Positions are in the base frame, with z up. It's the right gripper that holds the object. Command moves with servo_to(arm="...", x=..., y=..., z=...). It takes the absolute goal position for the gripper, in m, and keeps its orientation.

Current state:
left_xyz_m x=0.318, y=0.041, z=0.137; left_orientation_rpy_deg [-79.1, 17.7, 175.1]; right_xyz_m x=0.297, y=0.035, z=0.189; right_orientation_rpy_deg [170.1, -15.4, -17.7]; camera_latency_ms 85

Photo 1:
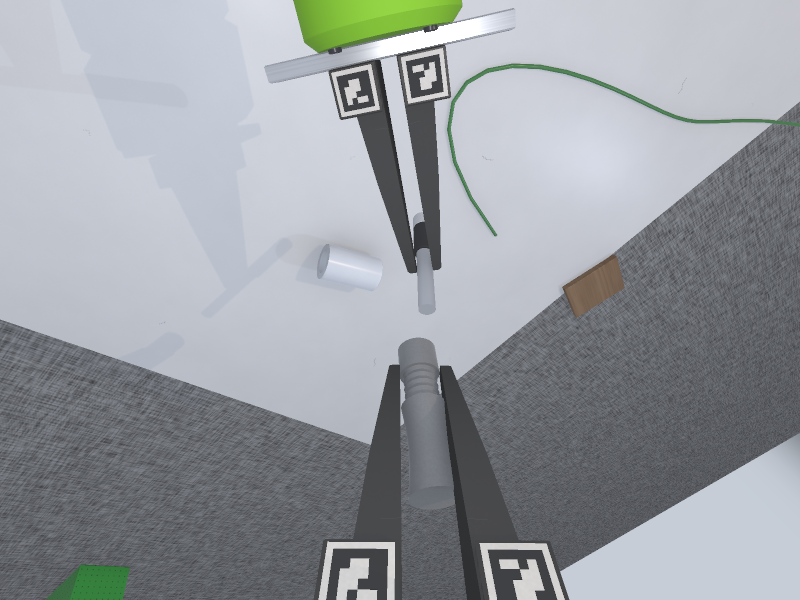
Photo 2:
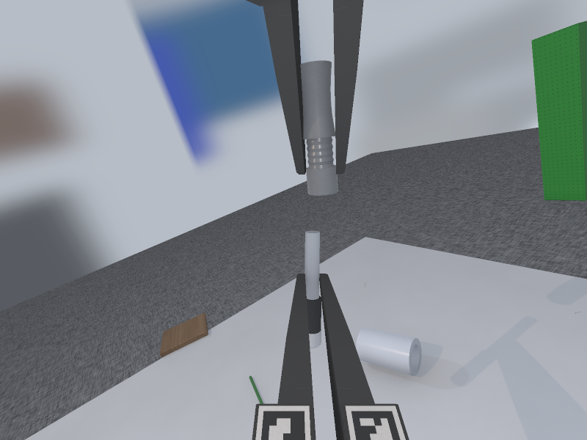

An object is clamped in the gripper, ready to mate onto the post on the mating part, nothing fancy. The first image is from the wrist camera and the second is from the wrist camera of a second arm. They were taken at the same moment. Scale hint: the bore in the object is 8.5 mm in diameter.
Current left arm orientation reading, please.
[-79.1, 17.7, 175.1]

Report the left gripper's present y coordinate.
0.041 m

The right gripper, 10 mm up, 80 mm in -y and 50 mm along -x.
servo_to(arm="right", x=0.247, y=-0.045, z=0.199)
